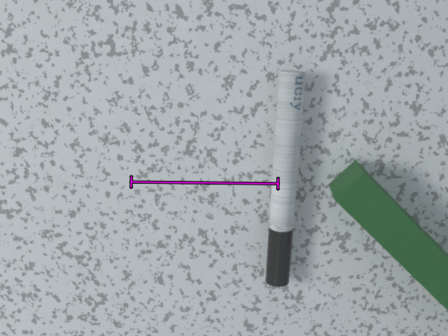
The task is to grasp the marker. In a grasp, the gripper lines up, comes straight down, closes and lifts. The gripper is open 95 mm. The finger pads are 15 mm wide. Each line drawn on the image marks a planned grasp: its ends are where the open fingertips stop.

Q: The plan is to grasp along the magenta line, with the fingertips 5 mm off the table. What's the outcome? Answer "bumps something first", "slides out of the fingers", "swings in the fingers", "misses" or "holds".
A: bumps something first
